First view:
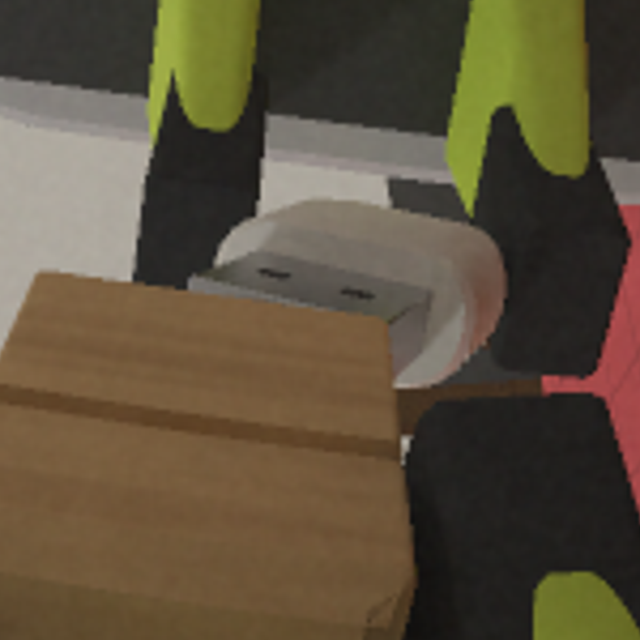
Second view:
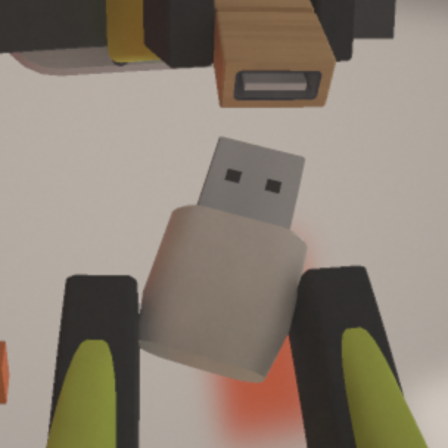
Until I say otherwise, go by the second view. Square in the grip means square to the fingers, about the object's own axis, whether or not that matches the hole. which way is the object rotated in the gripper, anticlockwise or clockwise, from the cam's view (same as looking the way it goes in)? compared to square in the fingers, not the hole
anticlockwise

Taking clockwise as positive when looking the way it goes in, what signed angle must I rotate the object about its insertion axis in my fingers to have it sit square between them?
2°

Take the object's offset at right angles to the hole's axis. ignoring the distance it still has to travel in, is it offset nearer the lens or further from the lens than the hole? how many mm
further from the lens, 1 mm

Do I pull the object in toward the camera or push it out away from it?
Pull it in toward the camera, 1 mm.

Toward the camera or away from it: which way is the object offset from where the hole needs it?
Away

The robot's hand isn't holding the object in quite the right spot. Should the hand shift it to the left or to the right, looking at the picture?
It should shift it to the right.

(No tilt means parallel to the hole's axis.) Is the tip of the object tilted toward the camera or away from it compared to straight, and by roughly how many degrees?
Toward the camera, 4°

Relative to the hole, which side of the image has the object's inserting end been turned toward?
Right

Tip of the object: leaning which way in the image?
Right
